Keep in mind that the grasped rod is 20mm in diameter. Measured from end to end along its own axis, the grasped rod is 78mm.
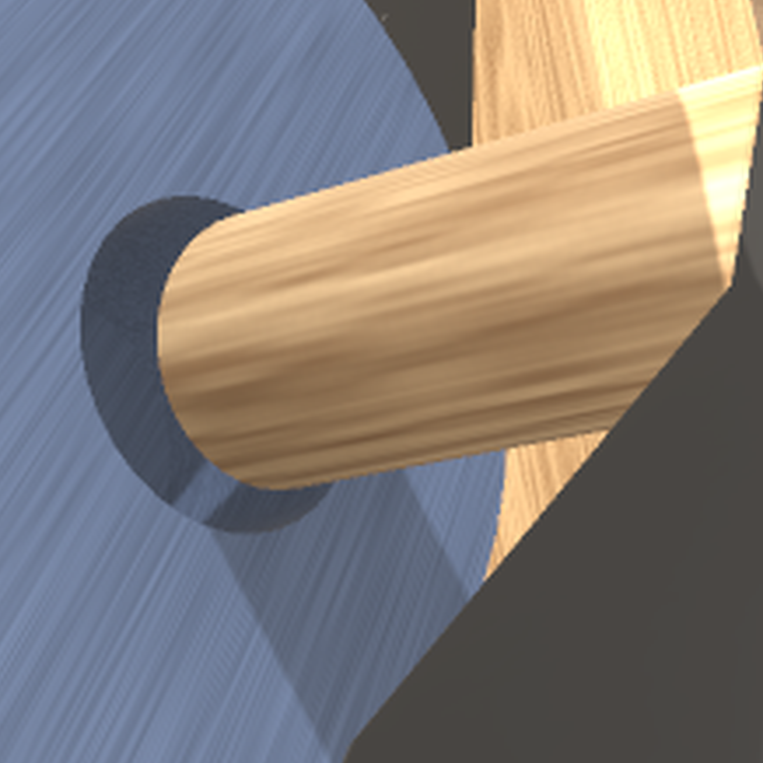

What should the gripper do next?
Tilt the grasped rod's back end 6° toward the top of the picture and 7° further from the camera, pivoting on its tip. Then push it straight in.

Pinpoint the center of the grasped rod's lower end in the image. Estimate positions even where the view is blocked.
(256, 353)

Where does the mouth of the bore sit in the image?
(229, 360)

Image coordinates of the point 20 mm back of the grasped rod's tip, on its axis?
(472, 303)

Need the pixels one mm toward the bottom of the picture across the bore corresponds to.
14.0

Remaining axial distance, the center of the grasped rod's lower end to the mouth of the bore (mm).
1.4 mm

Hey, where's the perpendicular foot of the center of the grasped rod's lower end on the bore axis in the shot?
(244, 355)

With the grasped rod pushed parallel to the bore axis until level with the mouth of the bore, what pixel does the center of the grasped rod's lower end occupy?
(242, 359)
